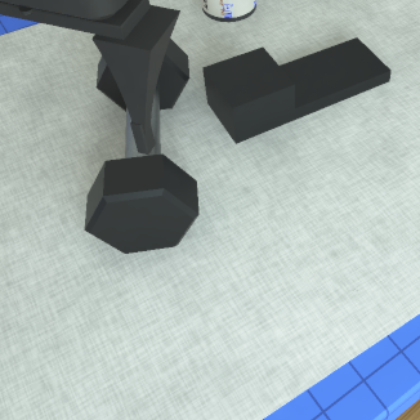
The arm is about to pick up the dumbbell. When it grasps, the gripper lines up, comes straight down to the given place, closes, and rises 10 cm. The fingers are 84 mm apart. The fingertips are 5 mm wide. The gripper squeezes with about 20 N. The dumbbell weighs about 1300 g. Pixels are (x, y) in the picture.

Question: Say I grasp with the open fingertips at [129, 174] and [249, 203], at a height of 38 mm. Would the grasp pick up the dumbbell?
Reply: No.
